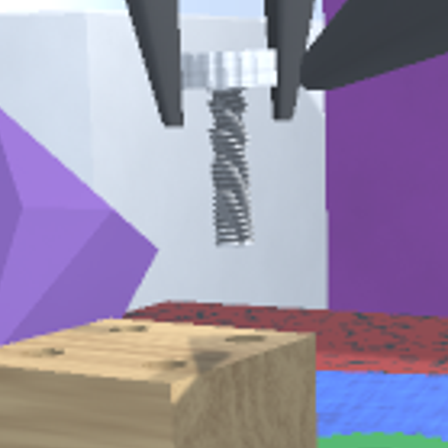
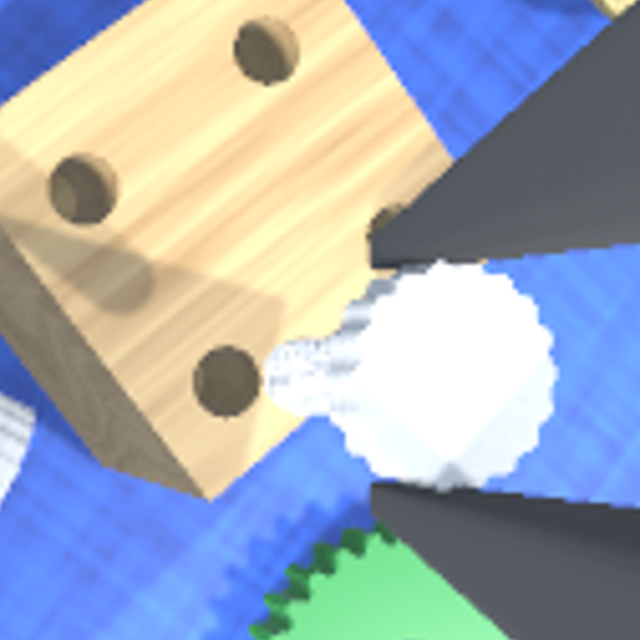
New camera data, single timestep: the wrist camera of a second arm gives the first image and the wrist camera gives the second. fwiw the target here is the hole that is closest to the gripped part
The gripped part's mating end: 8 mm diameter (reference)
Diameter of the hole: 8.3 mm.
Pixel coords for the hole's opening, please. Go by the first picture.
(245, 338)

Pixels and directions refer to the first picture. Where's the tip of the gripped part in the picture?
(234, 244)

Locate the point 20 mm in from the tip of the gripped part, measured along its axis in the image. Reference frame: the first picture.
(229, 139)

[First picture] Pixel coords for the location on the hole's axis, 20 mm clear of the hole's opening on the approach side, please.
(243, 235)

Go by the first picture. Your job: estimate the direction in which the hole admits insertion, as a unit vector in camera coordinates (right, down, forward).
[0.02, 0.98, 0.19]

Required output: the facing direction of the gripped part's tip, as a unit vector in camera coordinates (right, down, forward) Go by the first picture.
[0.05, 0.98, 0.20]

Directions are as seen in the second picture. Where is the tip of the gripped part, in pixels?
(297, 375)

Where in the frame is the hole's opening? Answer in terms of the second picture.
(226, 381)

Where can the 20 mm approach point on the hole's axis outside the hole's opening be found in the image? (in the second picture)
(290, 388)

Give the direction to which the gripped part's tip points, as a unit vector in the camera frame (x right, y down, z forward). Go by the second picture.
[-0.41, 0.00, 0.91]

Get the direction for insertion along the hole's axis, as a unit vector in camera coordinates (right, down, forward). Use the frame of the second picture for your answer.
[-0.41, -0.03, 0.91]

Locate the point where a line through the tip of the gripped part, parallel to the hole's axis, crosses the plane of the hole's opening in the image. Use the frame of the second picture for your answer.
(238, 371)

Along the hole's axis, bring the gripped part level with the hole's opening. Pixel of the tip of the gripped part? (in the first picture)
(237, 338)

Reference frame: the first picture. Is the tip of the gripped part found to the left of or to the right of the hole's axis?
Left

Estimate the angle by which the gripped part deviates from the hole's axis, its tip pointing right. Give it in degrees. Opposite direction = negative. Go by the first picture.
1.5

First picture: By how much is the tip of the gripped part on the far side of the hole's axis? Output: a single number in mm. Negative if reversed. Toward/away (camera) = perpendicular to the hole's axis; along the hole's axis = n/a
1

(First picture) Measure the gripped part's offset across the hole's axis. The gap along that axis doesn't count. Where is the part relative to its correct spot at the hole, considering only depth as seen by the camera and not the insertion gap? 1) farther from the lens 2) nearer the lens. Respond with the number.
1

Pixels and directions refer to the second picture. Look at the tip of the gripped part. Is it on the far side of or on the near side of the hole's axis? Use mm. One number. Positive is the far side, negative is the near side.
1

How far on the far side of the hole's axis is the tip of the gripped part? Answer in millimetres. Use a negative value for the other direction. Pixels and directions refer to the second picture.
1
